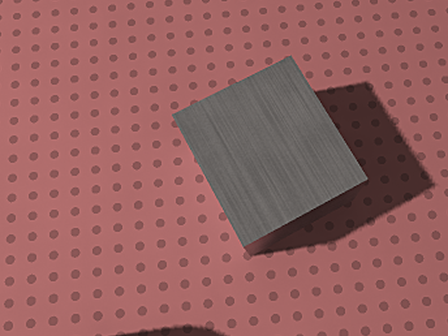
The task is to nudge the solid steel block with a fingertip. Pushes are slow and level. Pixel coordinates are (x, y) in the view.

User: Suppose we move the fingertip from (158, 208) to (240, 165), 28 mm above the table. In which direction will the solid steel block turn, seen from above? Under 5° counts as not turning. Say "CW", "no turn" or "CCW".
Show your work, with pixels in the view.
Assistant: In the view, it goes mostly right.
The center of mass is at (269, 160). Projected to the push's height, it's at (269, 154).
The push's line passes through the center of mass.
Pushing right, through the center of mass, slides it with almost no turn.
Answer: no turn
